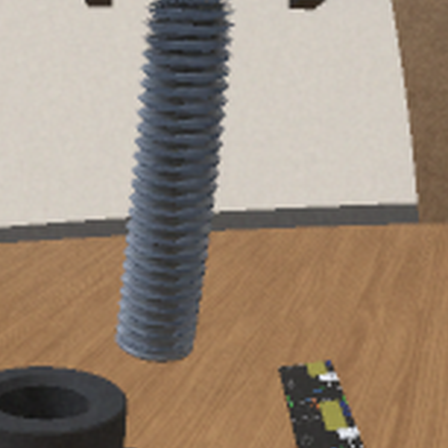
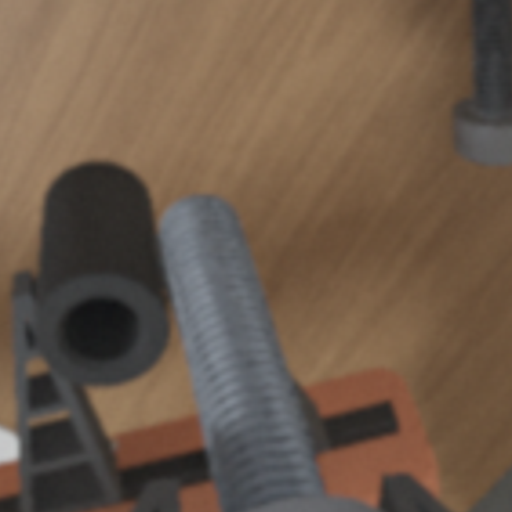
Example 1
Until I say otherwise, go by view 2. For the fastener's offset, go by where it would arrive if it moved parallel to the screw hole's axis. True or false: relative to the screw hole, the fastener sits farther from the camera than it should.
False

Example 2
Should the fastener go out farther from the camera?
Yes

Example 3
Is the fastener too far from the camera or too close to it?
Too close to the camera, by 23 mm.

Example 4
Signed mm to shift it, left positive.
22 mm

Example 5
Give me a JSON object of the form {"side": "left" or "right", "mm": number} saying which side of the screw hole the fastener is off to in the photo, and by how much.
{"side": "right", "mm": 22}

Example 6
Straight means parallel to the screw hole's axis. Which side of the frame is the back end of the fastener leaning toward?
Right

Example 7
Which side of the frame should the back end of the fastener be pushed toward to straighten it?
Left

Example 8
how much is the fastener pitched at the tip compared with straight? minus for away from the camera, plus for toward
+9.2°

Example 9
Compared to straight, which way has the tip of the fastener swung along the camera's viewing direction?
Toward the camera

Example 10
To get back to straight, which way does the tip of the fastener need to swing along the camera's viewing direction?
Away from the camera
